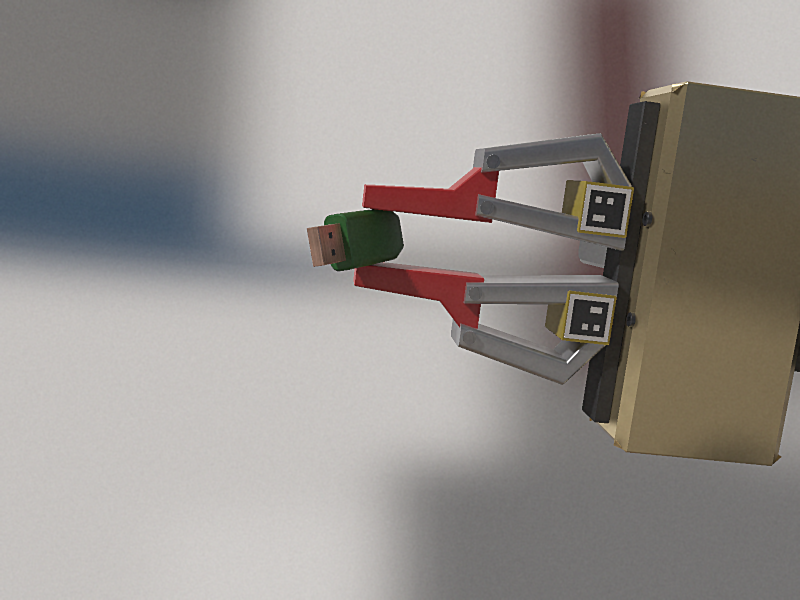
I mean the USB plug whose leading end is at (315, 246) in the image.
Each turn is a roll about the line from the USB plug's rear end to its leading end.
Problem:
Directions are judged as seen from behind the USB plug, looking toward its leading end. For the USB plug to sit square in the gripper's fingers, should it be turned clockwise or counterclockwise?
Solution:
Counterclockwise
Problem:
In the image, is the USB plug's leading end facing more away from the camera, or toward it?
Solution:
Toward
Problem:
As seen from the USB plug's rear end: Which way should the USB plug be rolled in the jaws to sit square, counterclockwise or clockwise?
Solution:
Counterclockwise
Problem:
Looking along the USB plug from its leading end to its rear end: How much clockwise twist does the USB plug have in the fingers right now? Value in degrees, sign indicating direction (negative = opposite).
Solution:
-16
